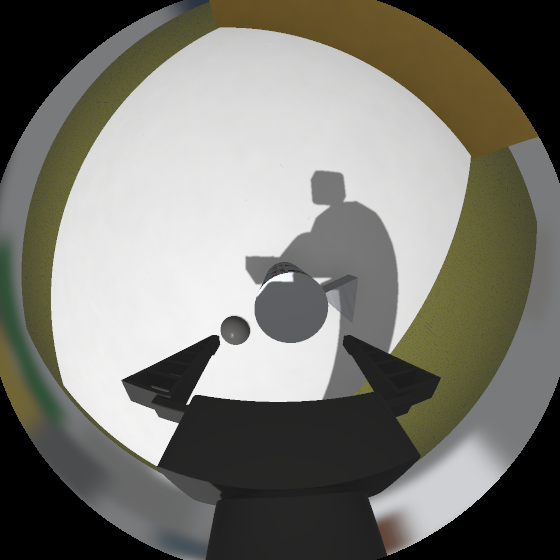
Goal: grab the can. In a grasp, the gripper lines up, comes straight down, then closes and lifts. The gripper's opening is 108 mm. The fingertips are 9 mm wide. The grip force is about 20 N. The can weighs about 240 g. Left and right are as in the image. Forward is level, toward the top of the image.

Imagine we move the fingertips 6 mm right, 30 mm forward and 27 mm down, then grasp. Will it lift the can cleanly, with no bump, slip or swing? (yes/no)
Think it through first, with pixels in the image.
Open fingertips: (230, 299) and (342, 300)
Their height above the table: 91 mm
Way in: clear.
The fingers overlap it by 43 mm from their tips.
Width at the pads: 52 mm
Once gripped, the pads press on it head-on.
Weight: about 240 g
Center of mass: (286, 290), 5 mm horizontally from the middle of where it's gripped
The pads can hold that.
Answer: yes
